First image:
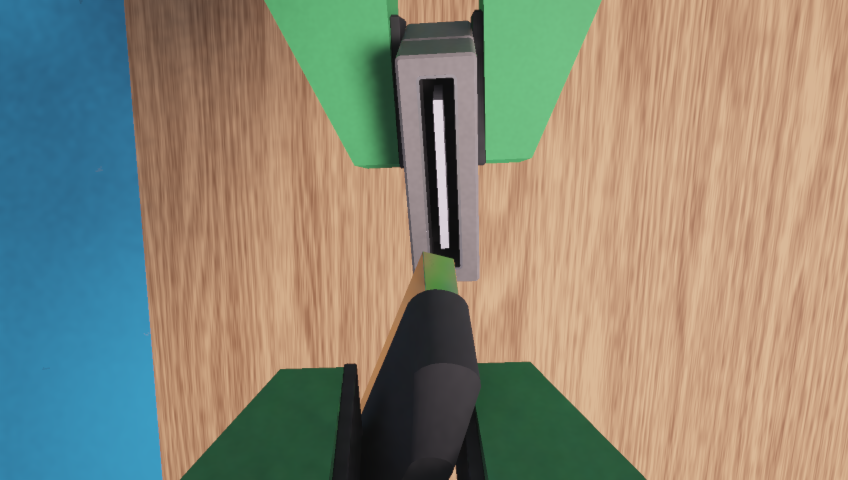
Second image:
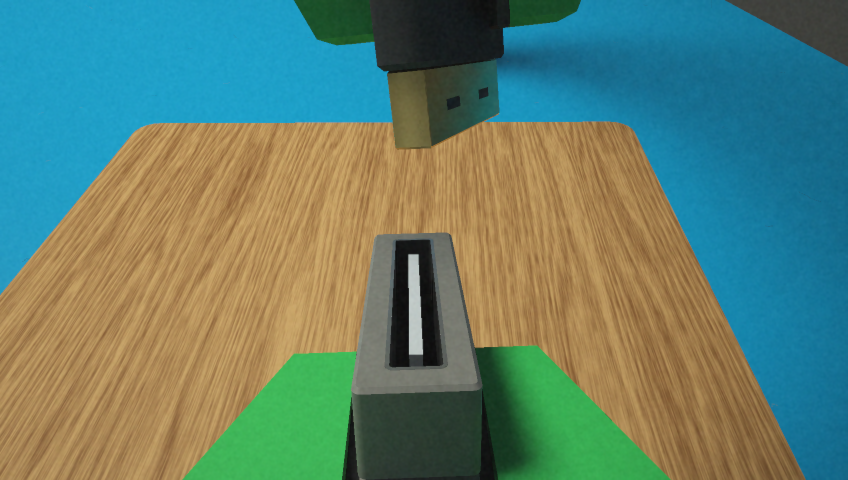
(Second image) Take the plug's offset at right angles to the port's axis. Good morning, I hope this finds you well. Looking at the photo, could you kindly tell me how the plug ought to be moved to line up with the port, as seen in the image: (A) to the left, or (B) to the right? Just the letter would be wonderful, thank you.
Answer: A

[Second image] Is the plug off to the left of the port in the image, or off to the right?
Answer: It's off to the right.

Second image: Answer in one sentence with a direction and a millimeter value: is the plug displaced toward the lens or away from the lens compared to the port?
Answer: It is displaced 17.2 mm away from the lens.

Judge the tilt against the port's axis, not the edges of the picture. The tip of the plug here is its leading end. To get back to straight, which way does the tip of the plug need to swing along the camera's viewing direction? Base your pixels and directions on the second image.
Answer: Away from the camera

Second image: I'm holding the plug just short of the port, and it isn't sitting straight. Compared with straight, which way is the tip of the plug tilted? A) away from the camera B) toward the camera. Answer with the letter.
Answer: B

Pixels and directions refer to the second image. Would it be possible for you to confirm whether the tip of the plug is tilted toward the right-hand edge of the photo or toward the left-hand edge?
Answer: It is tilted toward the right-hand edge.

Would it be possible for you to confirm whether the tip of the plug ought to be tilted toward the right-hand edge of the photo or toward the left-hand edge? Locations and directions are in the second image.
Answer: It ought to be tilted toward the left-hand edge.
